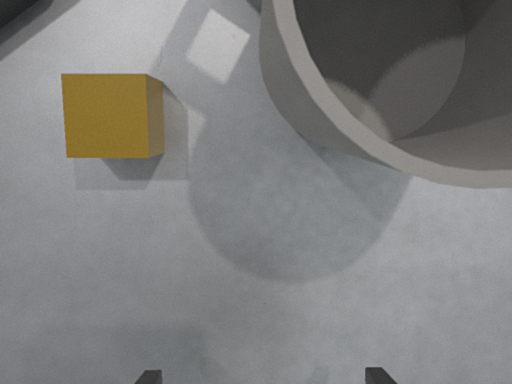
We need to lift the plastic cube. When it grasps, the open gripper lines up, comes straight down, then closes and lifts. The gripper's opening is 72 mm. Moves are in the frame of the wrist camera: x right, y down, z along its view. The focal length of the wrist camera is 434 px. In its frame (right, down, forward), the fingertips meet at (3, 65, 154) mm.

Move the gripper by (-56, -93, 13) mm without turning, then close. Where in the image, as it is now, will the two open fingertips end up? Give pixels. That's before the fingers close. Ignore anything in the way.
(24, 118) and (212, 117)

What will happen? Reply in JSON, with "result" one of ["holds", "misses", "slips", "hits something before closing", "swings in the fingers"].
{"result": "holds"}

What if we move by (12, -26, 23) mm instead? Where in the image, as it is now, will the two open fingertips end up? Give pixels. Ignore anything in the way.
(204, 289) and (380, 287)
